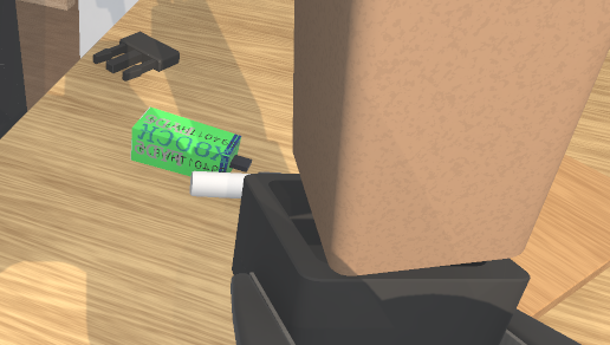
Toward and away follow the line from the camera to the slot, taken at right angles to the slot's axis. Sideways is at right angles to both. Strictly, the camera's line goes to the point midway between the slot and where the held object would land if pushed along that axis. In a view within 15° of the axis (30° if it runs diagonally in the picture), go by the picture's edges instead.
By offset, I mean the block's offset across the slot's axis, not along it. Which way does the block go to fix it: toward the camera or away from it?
Away from the camera, 7.4 mm.
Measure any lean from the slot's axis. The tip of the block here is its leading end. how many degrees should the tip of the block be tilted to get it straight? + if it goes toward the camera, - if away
+19°
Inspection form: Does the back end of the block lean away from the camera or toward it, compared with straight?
The back end leans 19° toward the camera.
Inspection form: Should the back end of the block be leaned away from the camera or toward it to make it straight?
The back end should be leaned 19° away from the camera.
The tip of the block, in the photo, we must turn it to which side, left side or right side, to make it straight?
left
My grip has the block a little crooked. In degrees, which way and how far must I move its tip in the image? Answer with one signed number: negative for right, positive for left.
5°
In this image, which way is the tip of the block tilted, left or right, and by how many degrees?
Right, 5 degrees
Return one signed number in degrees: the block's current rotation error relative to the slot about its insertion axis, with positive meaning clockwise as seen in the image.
4
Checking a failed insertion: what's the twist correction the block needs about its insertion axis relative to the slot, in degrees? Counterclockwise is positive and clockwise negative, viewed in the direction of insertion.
4°
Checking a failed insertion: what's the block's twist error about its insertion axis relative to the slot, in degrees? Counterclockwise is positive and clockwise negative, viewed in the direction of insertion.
-4°
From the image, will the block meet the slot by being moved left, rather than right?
Yes
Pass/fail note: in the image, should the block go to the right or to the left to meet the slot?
To the left
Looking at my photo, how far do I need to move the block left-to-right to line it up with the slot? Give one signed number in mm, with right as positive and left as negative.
-4.4 mm
